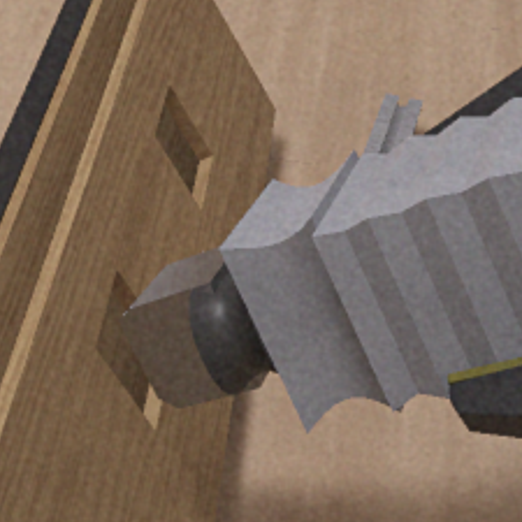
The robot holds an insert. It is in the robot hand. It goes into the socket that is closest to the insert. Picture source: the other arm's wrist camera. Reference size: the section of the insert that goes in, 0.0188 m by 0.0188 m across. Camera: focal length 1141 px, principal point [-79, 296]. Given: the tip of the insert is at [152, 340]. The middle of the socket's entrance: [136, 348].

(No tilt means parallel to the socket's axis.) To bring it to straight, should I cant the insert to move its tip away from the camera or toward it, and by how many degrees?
Tip toward the camera, 2°

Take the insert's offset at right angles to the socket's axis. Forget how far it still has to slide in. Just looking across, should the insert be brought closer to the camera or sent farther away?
farther away

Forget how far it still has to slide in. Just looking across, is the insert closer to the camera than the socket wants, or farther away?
closer

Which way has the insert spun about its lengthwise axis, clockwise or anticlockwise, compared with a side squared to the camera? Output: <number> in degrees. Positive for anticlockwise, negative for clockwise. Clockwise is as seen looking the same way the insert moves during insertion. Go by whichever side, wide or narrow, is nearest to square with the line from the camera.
18

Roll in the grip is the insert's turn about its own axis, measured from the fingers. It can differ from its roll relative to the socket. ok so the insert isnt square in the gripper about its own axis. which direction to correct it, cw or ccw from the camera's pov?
ccw

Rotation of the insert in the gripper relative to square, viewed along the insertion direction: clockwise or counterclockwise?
Clockwise

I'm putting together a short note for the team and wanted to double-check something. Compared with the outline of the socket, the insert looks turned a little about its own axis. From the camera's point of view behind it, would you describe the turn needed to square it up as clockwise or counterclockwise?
Counterclockwise

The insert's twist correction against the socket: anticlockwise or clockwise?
The twist correction is anticlockwise.
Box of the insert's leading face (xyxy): [118, 285, 184, 398]
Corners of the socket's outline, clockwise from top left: [117, 269], [172, 349], [155, 430], [95, 347]
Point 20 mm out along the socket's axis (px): [238, 319]
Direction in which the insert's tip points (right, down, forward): [-0.74, 0.29, 0.60]
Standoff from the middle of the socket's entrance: 8.2 mm
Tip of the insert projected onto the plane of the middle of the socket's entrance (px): [111, 352]
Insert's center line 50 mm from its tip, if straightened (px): [457, 253]
